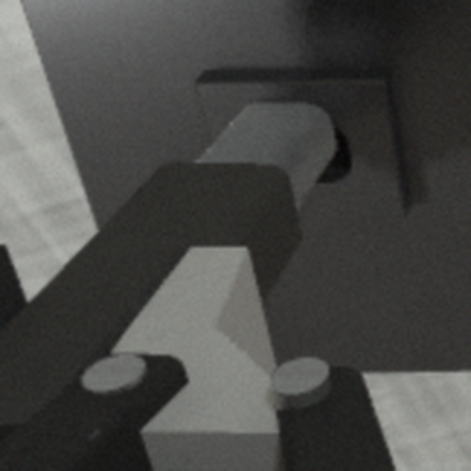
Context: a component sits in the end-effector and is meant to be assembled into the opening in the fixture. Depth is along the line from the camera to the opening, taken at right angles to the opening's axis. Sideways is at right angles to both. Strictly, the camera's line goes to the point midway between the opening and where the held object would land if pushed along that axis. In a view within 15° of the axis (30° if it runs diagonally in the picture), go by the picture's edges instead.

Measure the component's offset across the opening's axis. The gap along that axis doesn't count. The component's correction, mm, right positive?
3.4 mm
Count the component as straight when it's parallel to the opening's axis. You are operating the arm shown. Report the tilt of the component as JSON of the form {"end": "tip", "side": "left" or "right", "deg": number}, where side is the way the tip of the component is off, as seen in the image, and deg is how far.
{"end": "tip", "side": "right", "deg": 2}
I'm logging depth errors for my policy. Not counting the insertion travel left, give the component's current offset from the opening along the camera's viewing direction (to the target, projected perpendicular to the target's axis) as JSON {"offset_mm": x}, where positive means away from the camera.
{"offset_mm": -2.4}
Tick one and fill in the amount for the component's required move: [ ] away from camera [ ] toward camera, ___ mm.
Away from camera, 2.4 mm
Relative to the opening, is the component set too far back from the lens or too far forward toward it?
Too far forward toward the lens, 2.4 mm.
